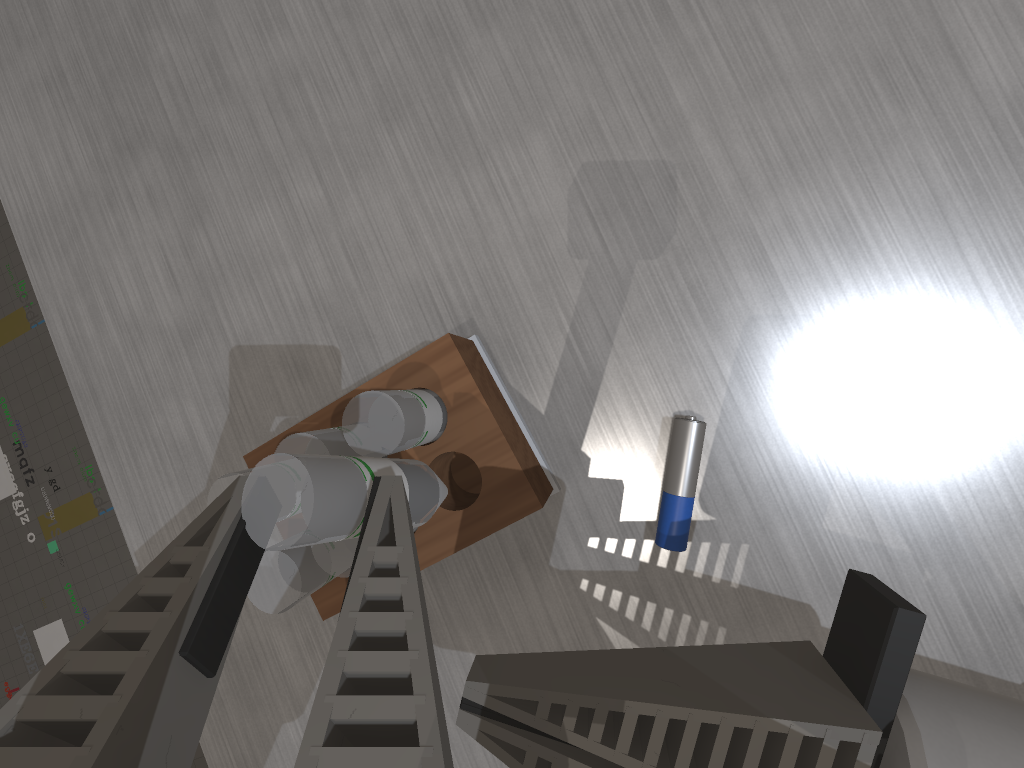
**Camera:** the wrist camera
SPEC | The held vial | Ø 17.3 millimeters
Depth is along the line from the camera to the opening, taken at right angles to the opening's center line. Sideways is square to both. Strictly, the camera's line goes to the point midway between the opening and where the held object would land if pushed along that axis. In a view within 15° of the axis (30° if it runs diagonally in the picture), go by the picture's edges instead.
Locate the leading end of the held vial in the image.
(441, 491)
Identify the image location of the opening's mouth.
(453, 481)
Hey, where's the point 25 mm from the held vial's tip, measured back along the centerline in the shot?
(387, 494)
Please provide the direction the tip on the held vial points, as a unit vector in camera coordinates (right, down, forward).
[0.38, 0.15, 0.91]
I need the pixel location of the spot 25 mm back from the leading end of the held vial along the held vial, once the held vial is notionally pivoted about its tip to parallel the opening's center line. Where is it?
(406, 513)
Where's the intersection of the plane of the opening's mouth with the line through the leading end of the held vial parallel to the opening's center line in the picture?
(457, 481)
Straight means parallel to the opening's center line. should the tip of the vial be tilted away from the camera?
yes
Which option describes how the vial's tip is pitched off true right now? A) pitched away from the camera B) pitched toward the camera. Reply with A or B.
B
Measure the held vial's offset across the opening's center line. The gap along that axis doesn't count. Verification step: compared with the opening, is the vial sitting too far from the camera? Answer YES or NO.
NO
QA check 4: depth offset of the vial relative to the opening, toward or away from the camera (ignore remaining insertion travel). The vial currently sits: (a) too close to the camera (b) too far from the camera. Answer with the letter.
a
